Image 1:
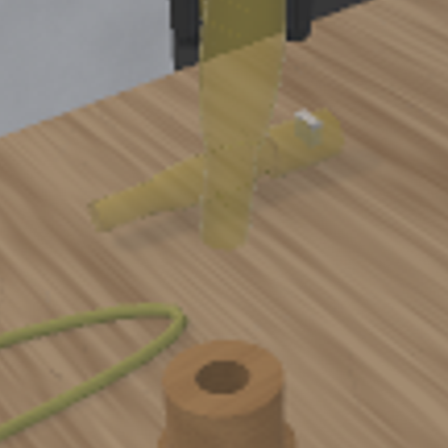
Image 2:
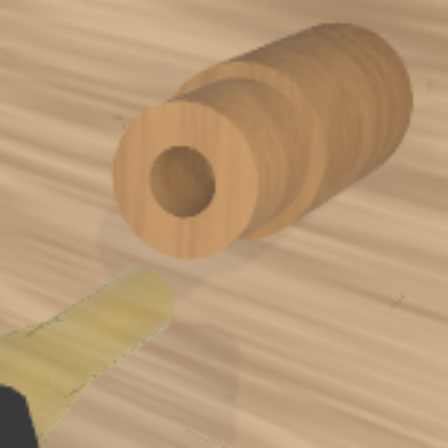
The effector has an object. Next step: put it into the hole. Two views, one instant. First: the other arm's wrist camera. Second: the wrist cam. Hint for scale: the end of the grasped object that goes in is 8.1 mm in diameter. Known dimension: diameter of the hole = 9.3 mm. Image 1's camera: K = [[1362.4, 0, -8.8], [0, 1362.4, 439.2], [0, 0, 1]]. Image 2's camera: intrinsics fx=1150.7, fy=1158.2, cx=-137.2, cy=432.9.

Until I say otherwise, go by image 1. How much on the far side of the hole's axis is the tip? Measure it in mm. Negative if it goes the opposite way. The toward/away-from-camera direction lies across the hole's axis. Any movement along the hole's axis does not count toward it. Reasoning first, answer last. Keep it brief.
Image 1: tip at [223, 236], hole at [222, 377]
Image 2: tip at [146, 298], hole at [181, 182]
Let g be the gap along the axis, d the offset away from image 1's camera, and s the offset to the right in image 1
s ≈ 1.3 mm
In image 1 it looks 23.0 mm out along the axis: 0.77 g + 0.63 d = 23.0
In image 2 it looks 10.1 mm across the axis (down is positive): 0.95 d + 0.32 s = 10.1
Solving: g = 21.5 mm, d = 10.2 mm
Answer: 10.2
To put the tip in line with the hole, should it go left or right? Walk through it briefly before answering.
Tip at [223, 236], hole at [222, 377]
Gap along the axis ≈ 21.4 mm
Pushed straight in, it lands at [228, 339]
Its miss has a component of 7.4 px right
Scale that way ≈ 5.9 px/mm
Offset = 7.4 / 5.9 = 1.3 mm
Answer: left
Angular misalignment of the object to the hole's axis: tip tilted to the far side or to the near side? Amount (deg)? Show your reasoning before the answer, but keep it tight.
If it were straight, the object would be seen about 56° from end-on
It's seen about 57° from end-on
Its rear end leans 57 - 56 = 1° to the far side, so its tip points to the near side
Answer: near side, 1 degree
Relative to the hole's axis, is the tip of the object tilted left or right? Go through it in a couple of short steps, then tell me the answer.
Tip at [223, 236]
30 mm back along its center line: [240, 68]
If it were straight, that would be at [216, 69]
The difference has a component of 24.0 px right
At about 6.79 px/mm, that's 24.0 / 6.79 = 3.5 mm
Its rear end leans asin(3.5 / 30) = 7° that way, so its tip points left
Answer: left
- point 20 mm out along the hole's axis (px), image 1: [218, 280]
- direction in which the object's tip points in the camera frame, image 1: [0.03, 0.74, 0.67]
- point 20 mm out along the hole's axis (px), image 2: [100, 224]
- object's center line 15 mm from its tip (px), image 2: [68, 351]
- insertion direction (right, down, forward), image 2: [0.66, -0.39, 0.64]
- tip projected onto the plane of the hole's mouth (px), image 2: [229, 246]
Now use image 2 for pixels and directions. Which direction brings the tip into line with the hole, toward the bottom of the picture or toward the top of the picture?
up
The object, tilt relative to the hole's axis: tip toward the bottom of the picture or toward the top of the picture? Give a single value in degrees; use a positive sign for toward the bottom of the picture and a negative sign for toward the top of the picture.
-2
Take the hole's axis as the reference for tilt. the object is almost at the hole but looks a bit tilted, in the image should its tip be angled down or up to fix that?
its tip should be angled down.
